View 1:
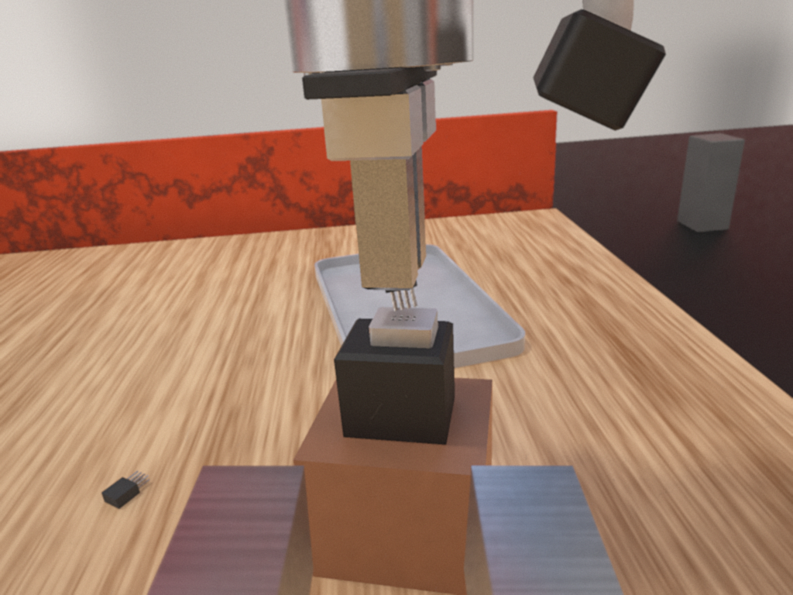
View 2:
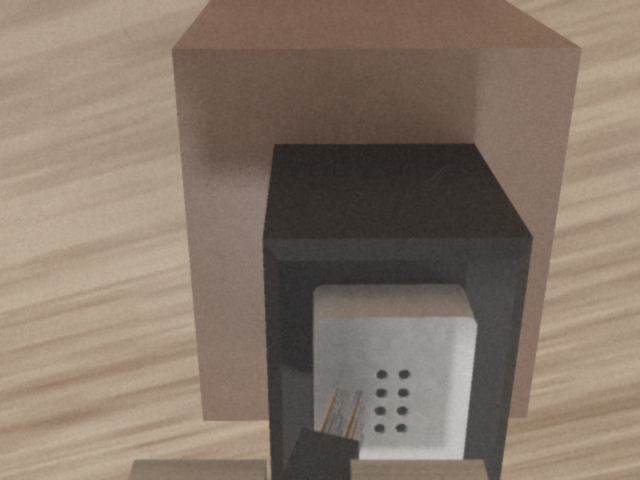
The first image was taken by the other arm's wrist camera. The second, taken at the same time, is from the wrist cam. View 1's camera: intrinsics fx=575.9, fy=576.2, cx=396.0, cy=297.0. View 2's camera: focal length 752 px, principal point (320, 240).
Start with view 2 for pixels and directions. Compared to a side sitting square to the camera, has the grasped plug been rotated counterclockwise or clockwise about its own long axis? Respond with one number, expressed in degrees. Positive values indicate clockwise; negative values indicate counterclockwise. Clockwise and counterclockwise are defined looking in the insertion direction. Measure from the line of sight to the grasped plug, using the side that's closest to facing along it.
-12

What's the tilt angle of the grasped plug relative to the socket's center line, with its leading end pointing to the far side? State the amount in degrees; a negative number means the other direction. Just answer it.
-11

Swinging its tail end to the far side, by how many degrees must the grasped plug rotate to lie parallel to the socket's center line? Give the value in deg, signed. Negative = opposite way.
-11

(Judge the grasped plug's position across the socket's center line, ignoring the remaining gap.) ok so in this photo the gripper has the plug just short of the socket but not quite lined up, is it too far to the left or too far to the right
too far to the left

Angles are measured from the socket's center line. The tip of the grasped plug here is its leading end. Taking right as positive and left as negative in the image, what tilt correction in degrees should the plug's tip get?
-19°

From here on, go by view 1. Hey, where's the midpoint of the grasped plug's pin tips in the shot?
(405, 308)

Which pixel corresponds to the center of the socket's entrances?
(403, 318)

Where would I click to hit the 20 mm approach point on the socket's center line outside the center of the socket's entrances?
(400, 267)

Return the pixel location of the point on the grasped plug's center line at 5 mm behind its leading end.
(403, 295)

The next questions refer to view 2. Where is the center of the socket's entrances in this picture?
(391, 402)

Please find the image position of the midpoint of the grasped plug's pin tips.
(349, 412)

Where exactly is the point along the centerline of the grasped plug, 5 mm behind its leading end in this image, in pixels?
(337, 448)

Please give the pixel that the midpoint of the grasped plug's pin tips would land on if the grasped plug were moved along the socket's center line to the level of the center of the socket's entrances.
(349, 403)

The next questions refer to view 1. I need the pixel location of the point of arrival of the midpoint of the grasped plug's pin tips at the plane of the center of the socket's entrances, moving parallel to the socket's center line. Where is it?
(406, 312)

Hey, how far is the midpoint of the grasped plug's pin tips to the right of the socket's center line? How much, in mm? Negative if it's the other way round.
1.0

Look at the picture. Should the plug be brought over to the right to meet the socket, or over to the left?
left

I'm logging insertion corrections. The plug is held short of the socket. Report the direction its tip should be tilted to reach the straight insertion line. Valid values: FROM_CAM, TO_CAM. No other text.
FROM_CAM
